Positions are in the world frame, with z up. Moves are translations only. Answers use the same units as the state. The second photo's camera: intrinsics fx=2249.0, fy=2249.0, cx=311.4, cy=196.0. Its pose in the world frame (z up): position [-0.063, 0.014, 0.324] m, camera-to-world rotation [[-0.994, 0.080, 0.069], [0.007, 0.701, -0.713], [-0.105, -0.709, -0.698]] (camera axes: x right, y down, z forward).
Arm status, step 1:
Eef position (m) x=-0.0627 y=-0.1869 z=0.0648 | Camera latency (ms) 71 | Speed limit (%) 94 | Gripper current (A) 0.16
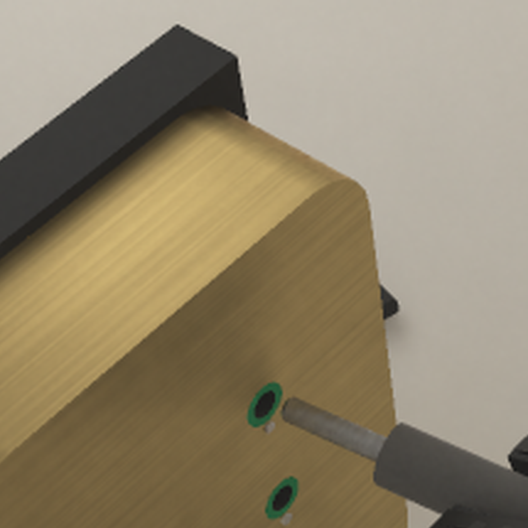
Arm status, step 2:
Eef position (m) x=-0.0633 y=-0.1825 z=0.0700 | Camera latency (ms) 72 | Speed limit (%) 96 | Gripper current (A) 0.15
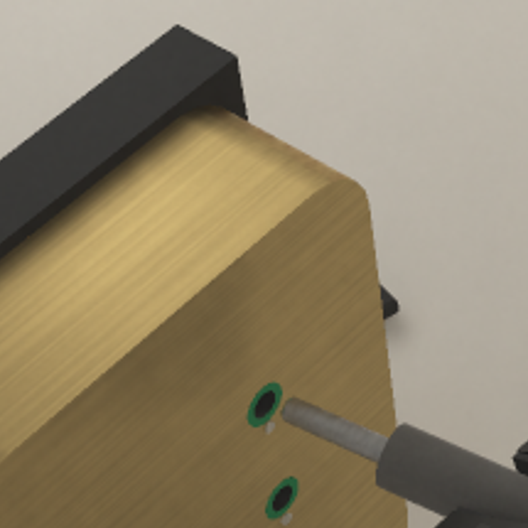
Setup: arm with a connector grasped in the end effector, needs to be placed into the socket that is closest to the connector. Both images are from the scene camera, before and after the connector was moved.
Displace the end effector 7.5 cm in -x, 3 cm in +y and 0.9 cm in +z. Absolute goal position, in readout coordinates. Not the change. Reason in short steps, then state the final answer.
Now at x=-0.0633 y=-0.1825 z=0.0700
Move by x=-0.0750 y=0.0300 z=0.0090
x: -0.0633 - 0.0750 = -0.1383
y: -0.1825 + 0.0300 = -0.1525
z: 0.0700 + 0.0090 = 0.0790
Final answer: x=-0.1383 y=-0.1525 z=0.0790
